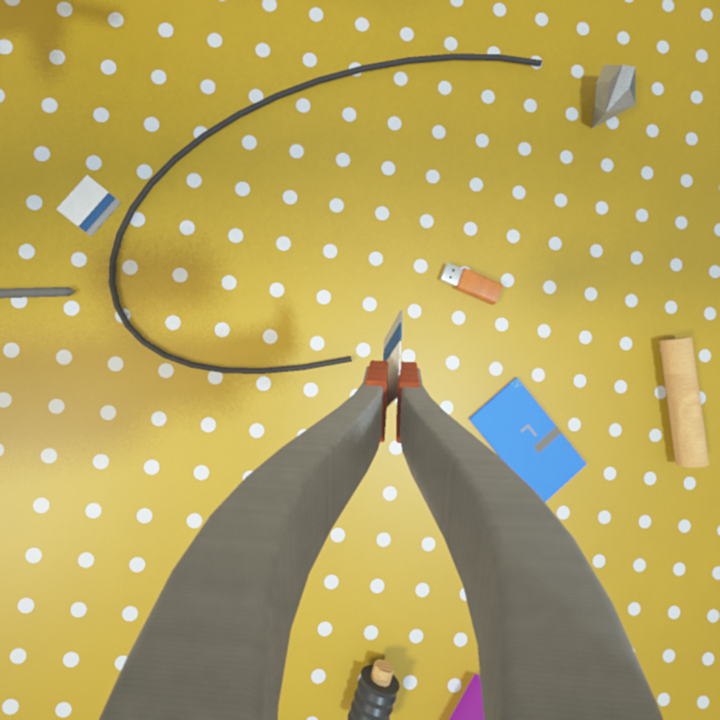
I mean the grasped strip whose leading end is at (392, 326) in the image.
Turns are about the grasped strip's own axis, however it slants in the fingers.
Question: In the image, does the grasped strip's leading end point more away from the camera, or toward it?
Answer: Away

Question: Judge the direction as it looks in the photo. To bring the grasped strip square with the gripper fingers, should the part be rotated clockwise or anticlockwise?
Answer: Anticlockwise

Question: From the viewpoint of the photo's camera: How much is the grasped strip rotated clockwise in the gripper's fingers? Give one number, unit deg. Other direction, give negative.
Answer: +10.6

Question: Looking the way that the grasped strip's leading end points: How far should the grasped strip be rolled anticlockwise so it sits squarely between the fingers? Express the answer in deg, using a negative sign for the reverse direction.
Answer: +10.6
